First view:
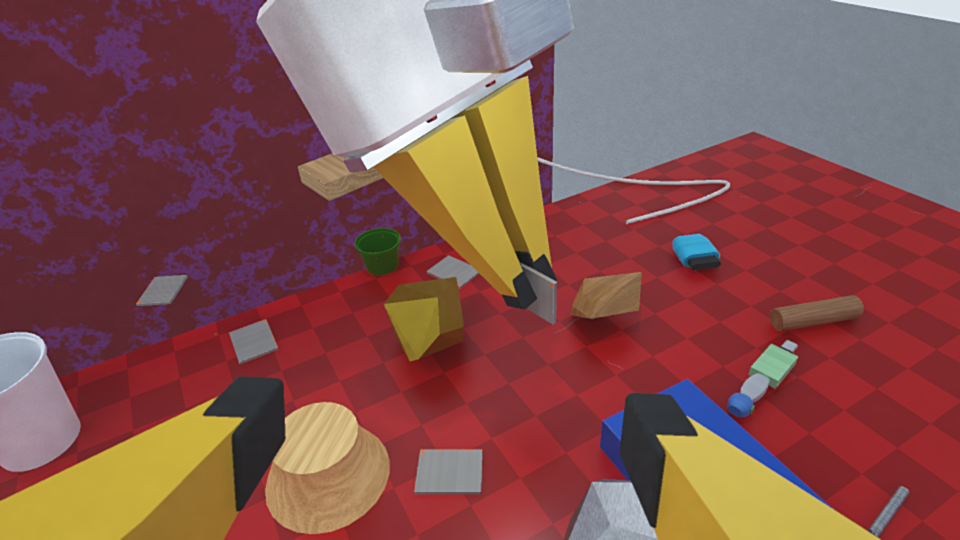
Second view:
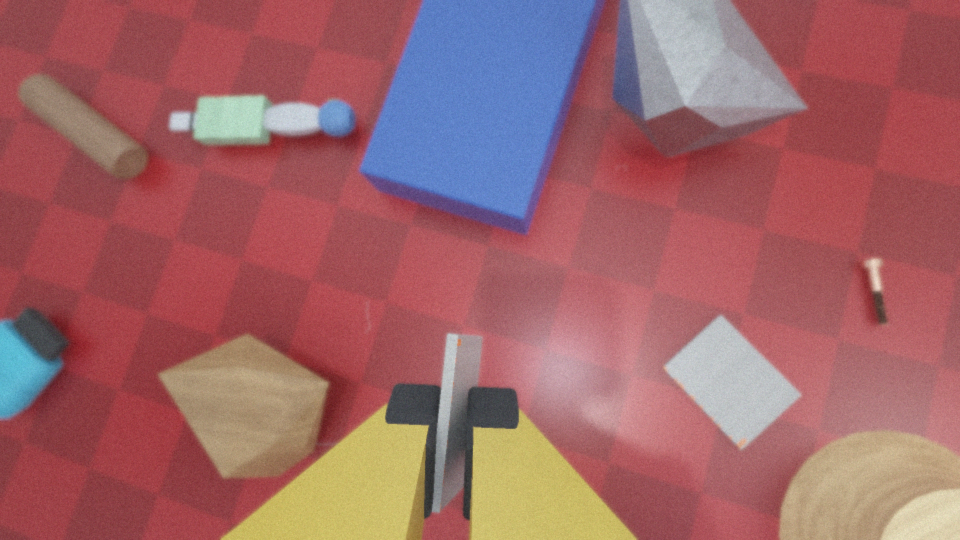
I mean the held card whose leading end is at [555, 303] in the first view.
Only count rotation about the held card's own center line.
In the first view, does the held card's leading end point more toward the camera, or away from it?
Toward
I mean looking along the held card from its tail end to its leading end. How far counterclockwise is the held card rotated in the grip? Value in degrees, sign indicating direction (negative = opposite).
12
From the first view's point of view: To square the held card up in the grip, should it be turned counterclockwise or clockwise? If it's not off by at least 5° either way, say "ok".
Counterclockwise
